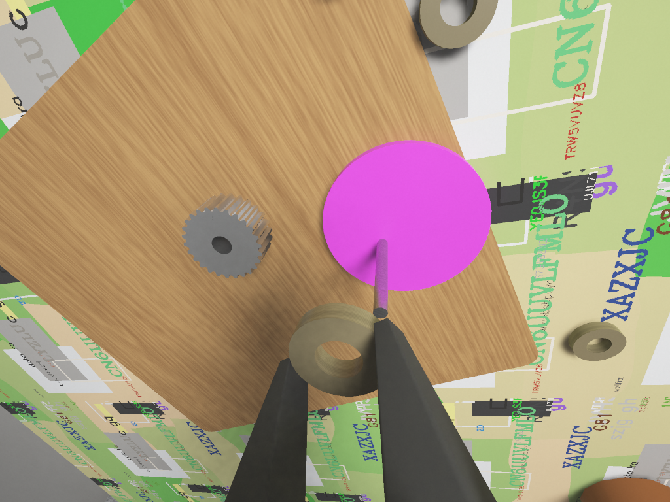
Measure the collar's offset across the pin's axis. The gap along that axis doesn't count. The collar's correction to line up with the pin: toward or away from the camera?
Away
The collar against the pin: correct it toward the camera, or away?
away
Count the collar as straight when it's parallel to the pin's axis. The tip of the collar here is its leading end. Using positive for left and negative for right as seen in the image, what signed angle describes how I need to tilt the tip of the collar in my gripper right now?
3°
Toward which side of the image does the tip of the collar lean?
Right
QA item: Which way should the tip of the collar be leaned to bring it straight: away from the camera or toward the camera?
The tip should be leaned 5° toward the camera.
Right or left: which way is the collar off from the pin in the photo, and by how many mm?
Left, 12 mm
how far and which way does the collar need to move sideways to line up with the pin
12 mm right
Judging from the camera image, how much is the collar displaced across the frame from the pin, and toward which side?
12 mm toward the left
